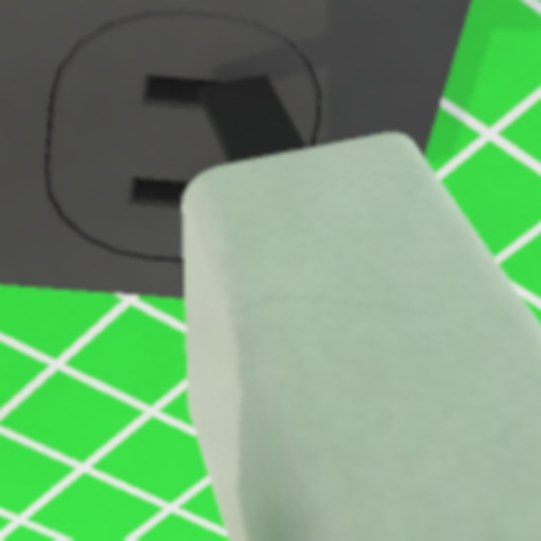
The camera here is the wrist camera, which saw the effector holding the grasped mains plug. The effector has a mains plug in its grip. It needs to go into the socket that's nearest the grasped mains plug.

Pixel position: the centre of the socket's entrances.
(180, 145)
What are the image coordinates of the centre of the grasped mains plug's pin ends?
(232, 140)
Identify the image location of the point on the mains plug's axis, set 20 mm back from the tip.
(306, 300)
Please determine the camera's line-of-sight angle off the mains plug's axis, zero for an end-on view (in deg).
42°
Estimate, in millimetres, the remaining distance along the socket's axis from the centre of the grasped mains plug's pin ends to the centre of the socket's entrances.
1 mm
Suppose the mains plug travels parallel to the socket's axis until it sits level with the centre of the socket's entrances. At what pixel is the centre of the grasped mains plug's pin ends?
(231, 131)
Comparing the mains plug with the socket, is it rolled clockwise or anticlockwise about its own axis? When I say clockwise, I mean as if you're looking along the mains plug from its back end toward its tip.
anticlockwise
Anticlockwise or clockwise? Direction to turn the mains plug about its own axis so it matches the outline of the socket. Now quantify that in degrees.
clockwise, 8°
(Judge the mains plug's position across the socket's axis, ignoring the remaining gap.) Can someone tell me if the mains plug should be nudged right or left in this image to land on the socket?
It should be nudged left.
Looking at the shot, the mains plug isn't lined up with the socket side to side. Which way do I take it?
Left
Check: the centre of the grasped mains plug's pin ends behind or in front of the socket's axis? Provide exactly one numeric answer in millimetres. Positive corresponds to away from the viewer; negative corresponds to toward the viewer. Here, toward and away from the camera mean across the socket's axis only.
-2
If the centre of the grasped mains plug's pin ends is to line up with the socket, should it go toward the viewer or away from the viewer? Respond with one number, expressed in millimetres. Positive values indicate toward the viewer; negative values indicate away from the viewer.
-2
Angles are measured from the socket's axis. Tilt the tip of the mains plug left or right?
Right
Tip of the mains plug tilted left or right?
Left
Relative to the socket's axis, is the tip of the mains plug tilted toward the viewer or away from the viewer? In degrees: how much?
away, 4°
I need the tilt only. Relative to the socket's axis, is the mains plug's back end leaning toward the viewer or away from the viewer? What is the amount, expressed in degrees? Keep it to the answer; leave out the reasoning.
toward, 4°
